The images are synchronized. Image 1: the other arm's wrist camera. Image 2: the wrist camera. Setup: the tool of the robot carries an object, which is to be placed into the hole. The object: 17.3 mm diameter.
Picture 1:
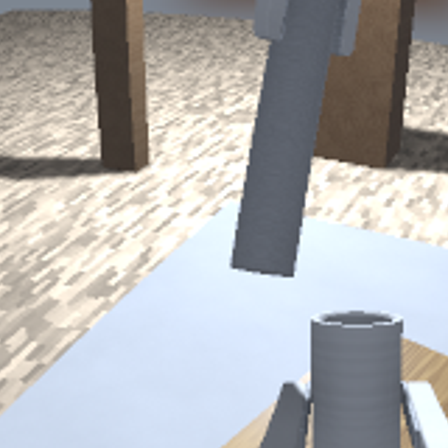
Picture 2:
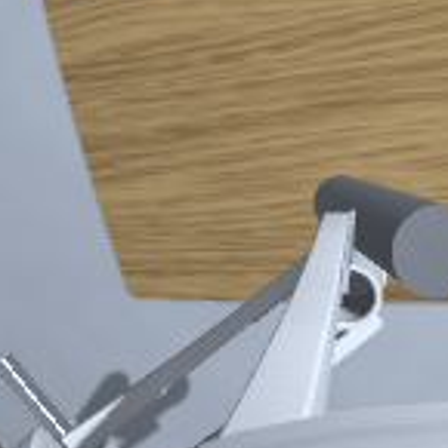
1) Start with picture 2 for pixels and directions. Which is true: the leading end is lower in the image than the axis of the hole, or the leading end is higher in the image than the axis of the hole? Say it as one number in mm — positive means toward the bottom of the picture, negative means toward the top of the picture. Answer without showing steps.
-31.5
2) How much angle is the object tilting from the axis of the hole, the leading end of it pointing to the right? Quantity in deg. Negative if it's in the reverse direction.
-14
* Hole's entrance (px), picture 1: (356, 317)
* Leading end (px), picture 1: (261, 271)
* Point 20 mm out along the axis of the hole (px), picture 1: (357, 234)
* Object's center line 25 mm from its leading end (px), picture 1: (276, 180)
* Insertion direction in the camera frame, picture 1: [0.00, 0.98, 0.19]
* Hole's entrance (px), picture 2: (347, 297)
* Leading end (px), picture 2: (341, 203)
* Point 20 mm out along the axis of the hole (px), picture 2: (343, 311)
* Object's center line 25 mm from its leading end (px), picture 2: (357, 211)
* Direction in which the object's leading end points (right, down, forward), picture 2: [-0.22, -0.02, 0.98]
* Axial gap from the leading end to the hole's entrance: 9.1 mm
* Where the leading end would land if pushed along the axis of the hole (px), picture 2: (343, 200)
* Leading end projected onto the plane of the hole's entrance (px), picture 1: (262, 305)
